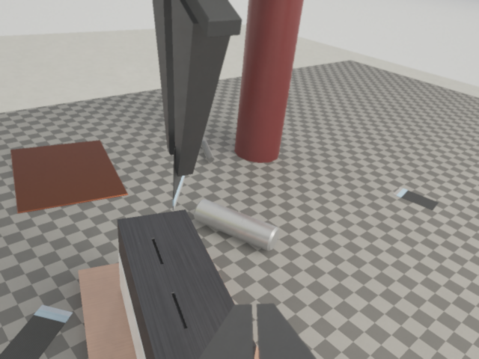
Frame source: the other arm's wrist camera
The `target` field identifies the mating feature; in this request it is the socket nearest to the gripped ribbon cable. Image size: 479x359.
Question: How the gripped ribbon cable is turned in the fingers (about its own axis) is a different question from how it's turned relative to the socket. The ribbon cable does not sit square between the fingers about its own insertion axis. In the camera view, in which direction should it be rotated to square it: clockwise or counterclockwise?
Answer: Counterclockwise

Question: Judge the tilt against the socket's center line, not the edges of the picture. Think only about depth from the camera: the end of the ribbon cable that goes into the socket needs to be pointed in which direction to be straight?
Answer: Toward the camera

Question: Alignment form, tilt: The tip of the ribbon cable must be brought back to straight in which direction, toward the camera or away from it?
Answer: The tip must be brought back 18° toward the camera.

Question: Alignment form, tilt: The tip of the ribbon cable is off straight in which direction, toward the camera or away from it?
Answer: The tip is off straight by 18° away from the camera.

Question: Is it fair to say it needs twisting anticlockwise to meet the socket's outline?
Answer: Yes

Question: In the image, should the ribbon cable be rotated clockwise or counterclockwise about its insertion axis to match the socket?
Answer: counterclockwise

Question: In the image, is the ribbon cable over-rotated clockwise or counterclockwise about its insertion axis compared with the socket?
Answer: clockwise

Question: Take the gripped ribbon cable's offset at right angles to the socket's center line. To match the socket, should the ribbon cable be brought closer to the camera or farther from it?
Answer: Closer

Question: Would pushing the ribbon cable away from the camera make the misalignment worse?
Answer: Yes

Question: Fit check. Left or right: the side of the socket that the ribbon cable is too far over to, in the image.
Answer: Right

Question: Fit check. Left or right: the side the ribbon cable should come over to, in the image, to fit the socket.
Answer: Left
